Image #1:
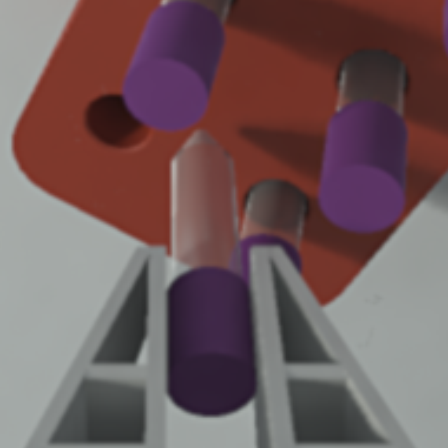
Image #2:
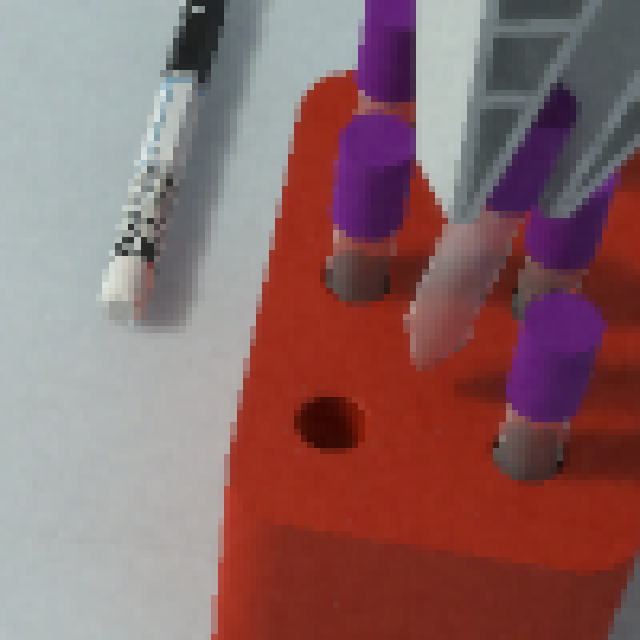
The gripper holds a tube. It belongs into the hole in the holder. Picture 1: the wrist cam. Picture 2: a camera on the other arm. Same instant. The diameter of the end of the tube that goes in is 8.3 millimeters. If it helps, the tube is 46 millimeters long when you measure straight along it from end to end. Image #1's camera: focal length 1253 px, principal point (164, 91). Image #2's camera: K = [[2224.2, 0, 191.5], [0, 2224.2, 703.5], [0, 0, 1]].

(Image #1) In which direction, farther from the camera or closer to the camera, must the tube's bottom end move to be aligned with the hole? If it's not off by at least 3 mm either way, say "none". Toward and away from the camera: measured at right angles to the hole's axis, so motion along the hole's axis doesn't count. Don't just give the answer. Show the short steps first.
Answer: Image #1: leading end at (201, 135), hole at (118, 123)
Image #2: leading end at (420, 366), hole at (333, 421)
Let g be the gap along the axis, d the offset away from image #1's camera, and s the offset to the right in image #1
s ≈ 11.6 mm
In image #1 it looks -2.5 mm out along the axis: 0.61 g + 0.79 d - 0.04 s = -2.5
In image #2 it looks 8.9 mm out along the axis: 0.63 g - 0.76 d + 0.14 s = 8.9
Solving: g = 4.4 mm, d = -6.0 mm
Final answer: Farther
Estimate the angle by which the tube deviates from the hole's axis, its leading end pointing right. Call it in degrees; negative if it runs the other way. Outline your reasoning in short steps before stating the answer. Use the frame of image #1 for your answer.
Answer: Leading end at (201, 135)
30 mm back along its center line: (207, 283)
If it were straight, that would be at (159, 280)
The difference has a component of 45.8 px right
At about 8.45 px/mm, that's 45.8 / 8.45 = 5.4 mm
Its back end leans asin(5.4 / 30) = 10° that way, so its leading end points left
Final answer: -10
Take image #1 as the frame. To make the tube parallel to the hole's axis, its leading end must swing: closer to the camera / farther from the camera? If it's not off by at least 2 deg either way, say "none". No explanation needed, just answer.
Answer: Closer
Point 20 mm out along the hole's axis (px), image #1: (84, 210)
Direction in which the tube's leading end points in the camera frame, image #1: [0.00, -0.56, 0.83]
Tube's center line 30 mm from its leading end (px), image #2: (493, 201)
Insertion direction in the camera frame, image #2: [-0.04, 0.52, 0.85]
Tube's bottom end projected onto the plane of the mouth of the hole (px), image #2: (416, 387)
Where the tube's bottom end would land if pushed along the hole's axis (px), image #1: (206, 117)
